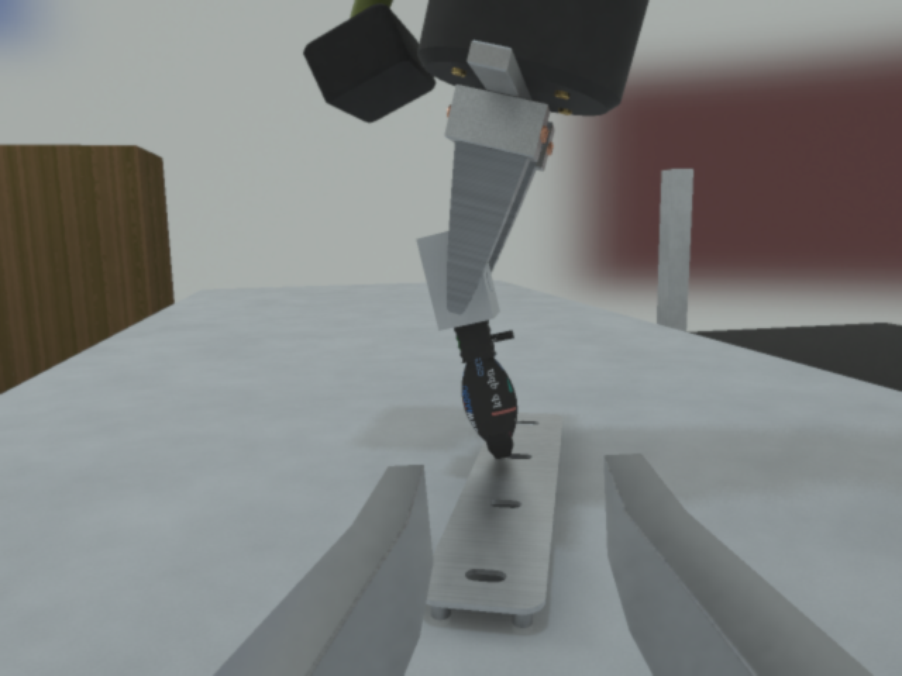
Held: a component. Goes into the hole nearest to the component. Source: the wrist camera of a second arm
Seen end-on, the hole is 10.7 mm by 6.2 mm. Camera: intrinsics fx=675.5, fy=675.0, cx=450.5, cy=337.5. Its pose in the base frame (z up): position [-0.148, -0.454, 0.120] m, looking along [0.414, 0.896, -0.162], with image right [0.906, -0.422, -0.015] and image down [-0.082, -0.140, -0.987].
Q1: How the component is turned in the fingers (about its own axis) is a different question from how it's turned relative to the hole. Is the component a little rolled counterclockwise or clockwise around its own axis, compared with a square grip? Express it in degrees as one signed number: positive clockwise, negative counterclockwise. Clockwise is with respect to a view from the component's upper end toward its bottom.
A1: 0
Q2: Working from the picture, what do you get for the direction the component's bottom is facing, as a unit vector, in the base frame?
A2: [0.18, -0.13, -0.97]
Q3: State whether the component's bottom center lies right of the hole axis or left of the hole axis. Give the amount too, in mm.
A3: 5.9 mm left
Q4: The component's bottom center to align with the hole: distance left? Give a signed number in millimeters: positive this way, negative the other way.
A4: -5.9
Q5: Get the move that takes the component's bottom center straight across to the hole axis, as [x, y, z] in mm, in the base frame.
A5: [6.7, -0.1, 0.0]
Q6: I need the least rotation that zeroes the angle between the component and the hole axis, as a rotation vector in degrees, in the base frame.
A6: [8, 11, 0]
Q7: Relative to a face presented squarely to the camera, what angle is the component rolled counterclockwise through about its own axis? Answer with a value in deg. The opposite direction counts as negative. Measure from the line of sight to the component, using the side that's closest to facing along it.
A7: -11
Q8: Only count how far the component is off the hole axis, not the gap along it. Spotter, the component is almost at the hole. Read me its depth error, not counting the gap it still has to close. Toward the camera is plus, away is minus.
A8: +3.3 mm
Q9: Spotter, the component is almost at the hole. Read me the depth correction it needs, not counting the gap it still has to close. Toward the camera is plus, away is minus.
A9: -3.3 mm
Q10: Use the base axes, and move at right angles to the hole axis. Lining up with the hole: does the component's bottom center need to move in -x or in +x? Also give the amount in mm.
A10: 6.7 mm +x
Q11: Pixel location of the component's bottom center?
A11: [503, 456]
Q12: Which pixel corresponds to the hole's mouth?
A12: [518, 456]
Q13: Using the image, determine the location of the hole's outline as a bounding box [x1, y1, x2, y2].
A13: [504, 453, 532, 459]
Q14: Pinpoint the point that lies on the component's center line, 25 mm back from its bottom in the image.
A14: [488, 394]
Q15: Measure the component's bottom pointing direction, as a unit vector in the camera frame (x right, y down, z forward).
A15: [0.24, 0.96, 0.11]
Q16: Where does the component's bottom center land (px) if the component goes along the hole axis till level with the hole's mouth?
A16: [503, 459]
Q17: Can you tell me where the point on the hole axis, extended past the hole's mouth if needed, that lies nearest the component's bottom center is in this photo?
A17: [518, 454]
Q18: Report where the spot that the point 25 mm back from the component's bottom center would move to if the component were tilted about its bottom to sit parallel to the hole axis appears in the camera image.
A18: [503, 393]
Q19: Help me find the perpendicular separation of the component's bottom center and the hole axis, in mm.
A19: 6.7
